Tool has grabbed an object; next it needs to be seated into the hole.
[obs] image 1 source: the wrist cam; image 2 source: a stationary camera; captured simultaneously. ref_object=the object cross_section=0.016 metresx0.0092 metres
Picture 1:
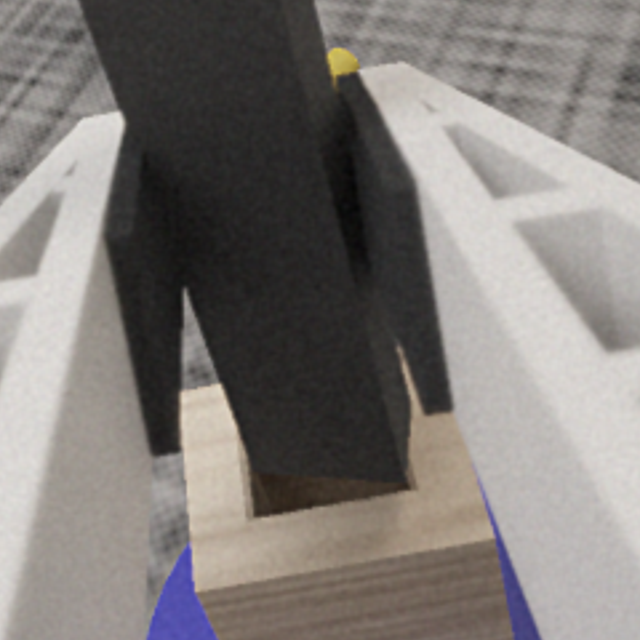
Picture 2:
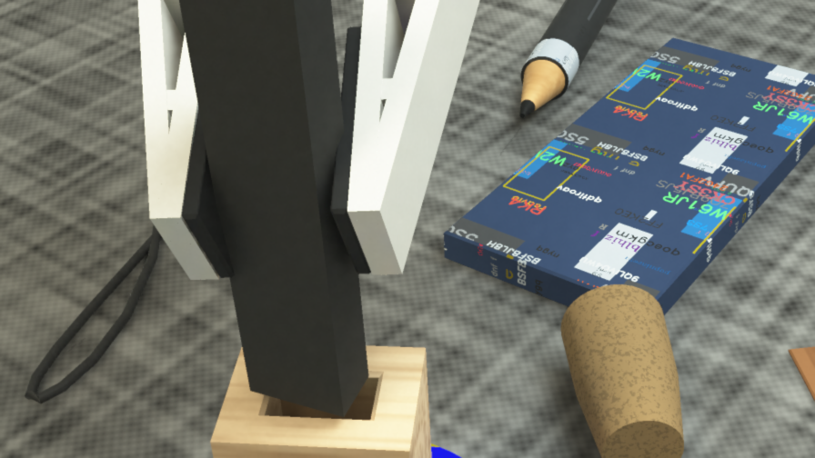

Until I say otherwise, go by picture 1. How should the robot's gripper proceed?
Tilt the object's back end 3.2° to the near side, pivoting on its lower end. Turn it 16.6° counterclockwise, as seen from its back end. Shift the object 1.7 mm left. Then slide it straight in.

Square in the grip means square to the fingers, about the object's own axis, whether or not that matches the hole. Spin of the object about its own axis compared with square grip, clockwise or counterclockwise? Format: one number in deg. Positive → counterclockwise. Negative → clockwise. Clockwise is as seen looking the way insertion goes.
-16.8

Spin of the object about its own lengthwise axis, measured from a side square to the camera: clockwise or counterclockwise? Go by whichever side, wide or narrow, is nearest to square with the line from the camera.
Clockwise

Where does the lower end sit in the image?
(333, 440)

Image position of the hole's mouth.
(322, 458)

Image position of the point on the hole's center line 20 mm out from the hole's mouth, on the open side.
(286, 344)

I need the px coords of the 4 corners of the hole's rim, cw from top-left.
(242, 433), (389, 404), (409, 486), (252, 515)

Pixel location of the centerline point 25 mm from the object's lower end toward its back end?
(284, 280)

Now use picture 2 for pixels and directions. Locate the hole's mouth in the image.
(322, 393)

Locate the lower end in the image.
(309, 385)

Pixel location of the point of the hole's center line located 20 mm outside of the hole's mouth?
(310, 292)

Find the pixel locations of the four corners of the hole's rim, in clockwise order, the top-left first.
(276, 370), (378, 374), (370, 417), (263, 412)

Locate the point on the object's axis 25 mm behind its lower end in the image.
(292, 262)

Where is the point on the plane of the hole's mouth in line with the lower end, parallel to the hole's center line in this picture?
(311, 394)

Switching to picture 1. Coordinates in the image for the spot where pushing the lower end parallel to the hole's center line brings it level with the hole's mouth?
(336, 451)

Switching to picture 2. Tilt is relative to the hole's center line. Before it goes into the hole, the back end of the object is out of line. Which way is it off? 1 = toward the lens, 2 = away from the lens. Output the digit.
1

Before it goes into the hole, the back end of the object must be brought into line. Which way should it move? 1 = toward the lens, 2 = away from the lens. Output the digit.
2
